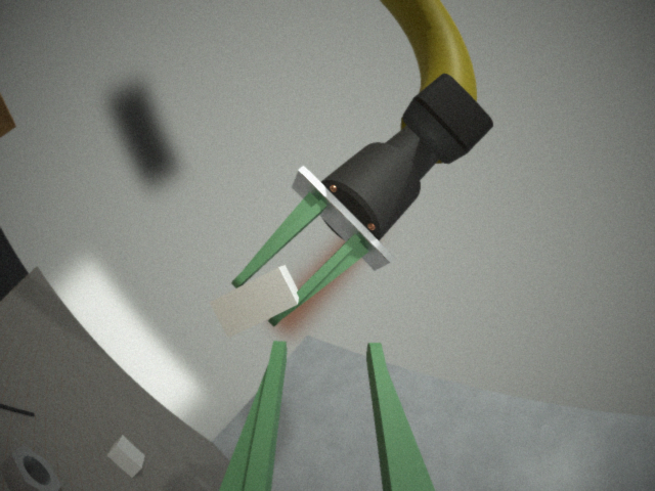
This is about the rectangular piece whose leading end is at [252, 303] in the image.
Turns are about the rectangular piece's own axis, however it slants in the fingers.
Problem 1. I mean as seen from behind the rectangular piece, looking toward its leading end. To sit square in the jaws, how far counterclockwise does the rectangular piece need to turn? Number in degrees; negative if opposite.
-18
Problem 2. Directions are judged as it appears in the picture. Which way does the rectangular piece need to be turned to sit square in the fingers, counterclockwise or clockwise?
Counterclockwise
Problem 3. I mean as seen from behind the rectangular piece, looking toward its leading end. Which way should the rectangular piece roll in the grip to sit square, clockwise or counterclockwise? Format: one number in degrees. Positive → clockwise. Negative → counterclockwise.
18
